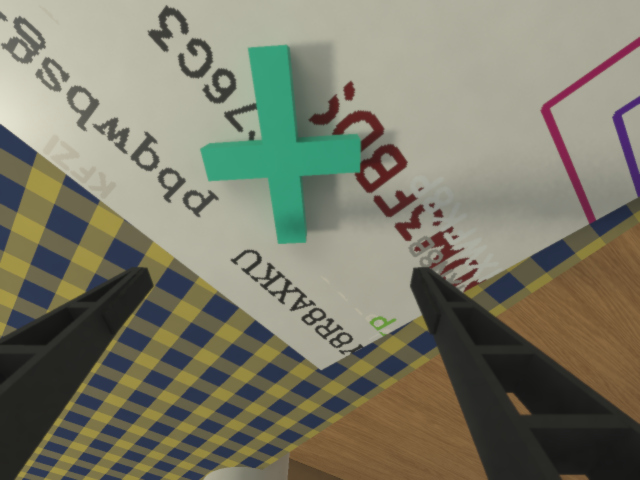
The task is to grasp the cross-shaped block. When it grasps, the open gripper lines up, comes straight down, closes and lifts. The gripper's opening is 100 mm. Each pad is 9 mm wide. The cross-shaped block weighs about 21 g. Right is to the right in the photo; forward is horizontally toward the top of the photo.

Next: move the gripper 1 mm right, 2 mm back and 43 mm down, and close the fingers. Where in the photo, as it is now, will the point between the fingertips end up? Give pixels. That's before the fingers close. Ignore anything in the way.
(292, 229)

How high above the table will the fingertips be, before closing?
5 mm

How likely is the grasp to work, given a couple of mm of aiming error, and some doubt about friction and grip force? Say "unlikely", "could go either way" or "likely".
likely
